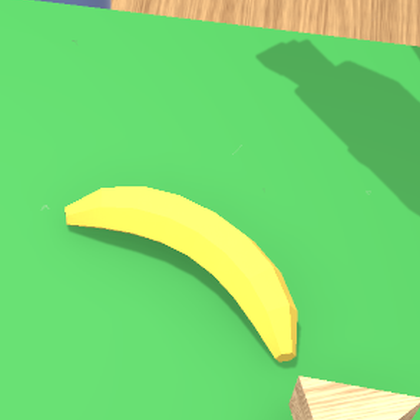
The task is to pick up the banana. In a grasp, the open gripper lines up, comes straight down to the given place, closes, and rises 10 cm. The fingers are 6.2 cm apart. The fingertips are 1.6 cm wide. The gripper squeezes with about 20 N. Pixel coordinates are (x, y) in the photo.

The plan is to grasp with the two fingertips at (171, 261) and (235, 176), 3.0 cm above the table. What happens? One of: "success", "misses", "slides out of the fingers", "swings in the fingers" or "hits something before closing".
misses
